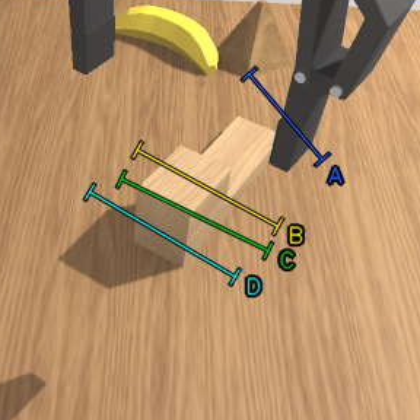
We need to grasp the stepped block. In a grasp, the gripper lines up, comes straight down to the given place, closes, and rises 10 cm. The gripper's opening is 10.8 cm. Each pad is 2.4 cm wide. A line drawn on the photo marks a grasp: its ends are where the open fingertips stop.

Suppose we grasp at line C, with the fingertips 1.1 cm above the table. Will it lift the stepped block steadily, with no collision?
Yes.
